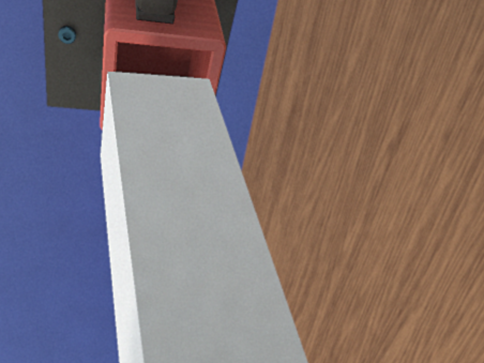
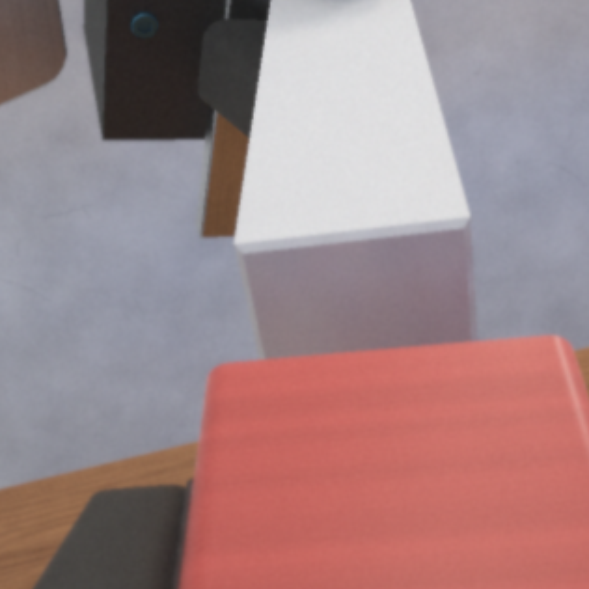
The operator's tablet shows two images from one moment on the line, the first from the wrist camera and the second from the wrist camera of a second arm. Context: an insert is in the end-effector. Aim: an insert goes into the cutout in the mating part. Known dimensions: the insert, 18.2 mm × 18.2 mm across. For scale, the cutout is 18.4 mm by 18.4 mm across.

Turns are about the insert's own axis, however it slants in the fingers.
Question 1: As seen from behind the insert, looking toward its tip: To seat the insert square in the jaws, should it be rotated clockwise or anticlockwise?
Anticlockwise
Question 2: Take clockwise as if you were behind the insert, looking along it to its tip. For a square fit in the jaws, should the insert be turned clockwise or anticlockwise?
Anticlockwise
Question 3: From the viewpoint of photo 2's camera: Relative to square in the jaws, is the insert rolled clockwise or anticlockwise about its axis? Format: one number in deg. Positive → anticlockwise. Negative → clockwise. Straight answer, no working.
17.2
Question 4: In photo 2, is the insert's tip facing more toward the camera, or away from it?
Toward
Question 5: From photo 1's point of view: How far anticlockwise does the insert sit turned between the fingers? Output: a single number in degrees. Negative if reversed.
-17.2
